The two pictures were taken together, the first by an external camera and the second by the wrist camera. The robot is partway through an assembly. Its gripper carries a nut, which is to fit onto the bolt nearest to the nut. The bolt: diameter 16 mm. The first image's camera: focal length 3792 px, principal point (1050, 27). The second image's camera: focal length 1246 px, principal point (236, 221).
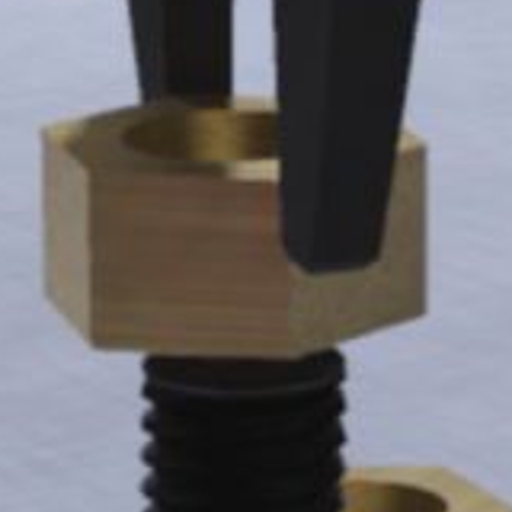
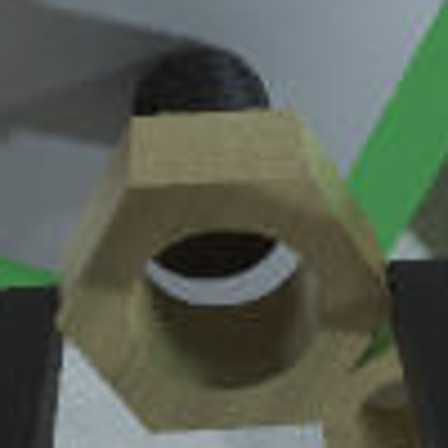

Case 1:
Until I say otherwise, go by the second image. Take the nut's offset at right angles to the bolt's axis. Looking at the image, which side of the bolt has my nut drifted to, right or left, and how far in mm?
Right, 1 mm
